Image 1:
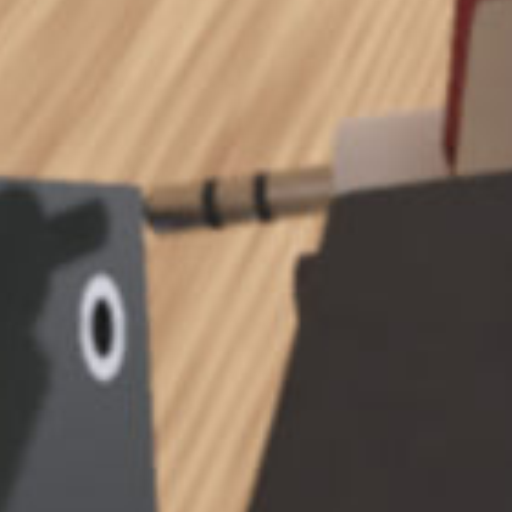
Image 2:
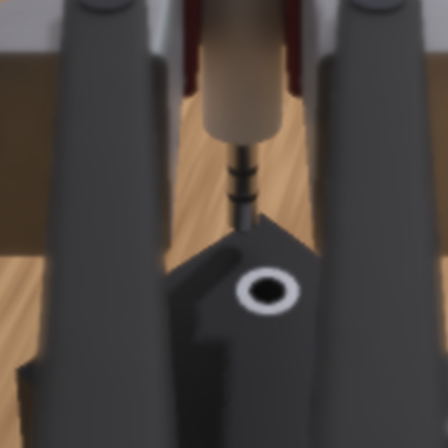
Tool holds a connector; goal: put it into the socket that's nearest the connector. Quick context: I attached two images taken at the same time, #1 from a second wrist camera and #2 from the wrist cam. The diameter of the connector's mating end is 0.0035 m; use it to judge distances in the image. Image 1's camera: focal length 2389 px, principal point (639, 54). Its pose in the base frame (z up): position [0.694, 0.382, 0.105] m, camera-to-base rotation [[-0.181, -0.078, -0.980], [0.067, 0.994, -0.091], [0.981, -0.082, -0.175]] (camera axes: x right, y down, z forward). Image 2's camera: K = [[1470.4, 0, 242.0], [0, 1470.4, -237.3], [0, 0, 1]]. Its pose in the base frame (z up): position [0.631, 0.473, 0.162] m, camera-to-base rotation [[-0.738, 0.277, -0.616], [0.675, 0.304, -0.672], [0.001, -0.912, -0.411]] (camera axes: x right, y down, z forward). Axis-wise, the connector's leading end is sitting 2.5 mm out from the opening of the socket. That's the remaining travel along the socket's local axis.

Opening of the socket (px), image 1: (102, 327)
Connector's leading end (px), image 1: (150, 212)
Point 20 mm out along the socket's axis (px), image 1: (393, 308)
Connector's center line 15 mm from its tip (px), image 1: (366, 184)
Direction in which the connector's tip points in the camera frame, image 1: [-0.98, 0.13, 0.12]
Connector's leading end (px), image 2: (242, 225)
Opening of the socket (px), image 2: (267, 291)
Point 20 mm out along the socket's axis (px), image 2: (269, 145)
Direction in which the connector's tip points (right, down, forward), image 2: [0.00, 0.94, 0.34]
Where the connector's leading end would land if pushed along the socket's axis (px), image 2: (242, 242)
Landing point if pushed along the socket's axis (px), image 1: (115, 215)
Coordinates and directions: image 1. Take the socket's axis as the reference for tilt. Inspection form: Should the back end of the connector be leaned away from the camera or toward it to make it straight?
The back end should be leaned 2.9° toward the camera.
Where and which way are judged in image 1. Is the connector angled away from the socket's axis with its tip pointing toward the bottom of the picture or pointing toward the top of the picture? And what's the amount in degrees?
Down, 3.1°
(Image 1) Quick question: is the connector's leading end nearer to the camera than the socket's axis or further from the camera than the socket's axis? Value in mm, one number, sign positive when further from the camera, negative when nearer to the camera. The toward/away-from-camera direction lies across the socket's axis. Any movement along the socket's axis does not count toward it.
3
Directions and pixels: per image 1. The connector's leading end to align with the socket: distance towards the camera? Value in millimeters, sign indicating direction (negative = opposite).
3
